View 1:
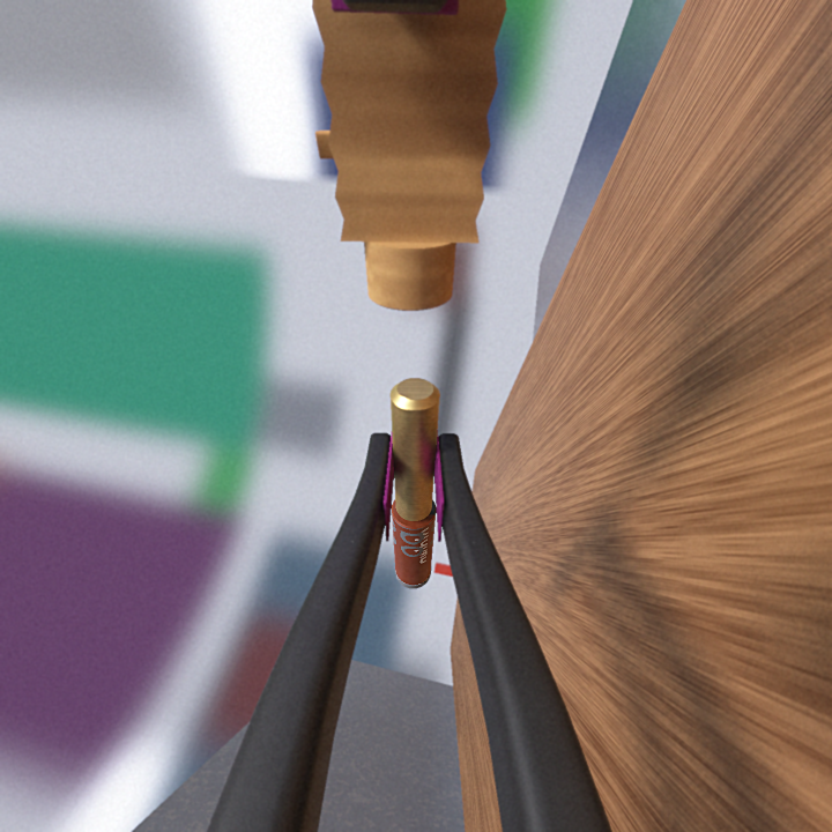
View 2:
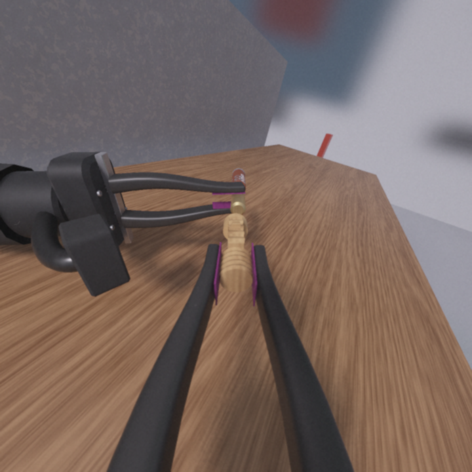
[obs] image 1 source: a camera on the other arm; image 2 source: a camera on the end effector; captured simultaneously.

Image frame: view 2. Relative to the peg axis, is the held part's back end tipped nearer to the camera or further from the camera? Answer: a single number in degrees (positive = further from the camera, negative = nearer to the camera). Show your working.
If it were straight, the held part would be seen about 29° from end-on
It's seen about 29° from end-on
Its back end leans 29 - 29 = 0°
Answer: 0
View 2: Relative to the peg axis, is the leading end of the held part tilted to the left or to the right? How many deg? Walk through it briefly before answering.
Leading end at (235, 223)
50 mm back along its center line: (235, 264)
If it were straight, that would be at (233, 264)
The difference has a component of 2.1 px to the right
At about 1.66 px/mm, that's 2.1 / 1.66 = 1.3 mm
Its back end leans asin(1.3 / 50) = 1° that way, so its leading end points to the left
Answer: Left, 1°
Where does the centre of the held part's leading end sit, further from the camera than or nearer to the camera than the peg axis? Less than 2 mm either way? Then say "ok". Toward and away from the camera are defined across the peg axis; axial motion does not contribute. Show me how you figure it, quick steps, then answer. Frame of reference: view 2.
View 2: leading end at (235, 223), peg at (238, 210)
View 1: leading end at (410, 293), peg at (415, 388)
Let g be the gap along the axis, d the offset away from view 2's camera, and s the offset to the right in view 2
s ≈ -2.0 mm
In view 2 it looks 11.1 mm out along the axis: 0.43 g + 0.9 d + 0.01 s = 11.1
In view 1 it looks 21.4 mm out along the axis: 0.79 g + 0.61 s = 21.4
Solving: g = 28.6 mm, d = -1.3 mm
Answer: ok
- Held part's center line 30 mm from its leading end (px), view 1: (410, 120)
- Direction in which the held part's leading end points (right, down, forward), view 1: [-0.01, 0.76, 0.65]
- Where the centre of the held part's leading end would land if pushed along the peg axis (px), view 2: (235, 208)
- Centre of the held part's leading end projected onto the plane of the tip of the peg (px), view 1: (410, 392)
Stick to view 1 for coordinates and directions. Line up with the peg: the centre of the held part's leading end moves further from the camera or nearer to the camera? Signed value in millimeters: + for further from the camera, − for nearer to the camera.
2.0
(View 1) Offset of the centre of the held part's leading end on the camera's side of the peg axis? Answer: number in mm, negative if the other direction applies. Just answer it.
2.0
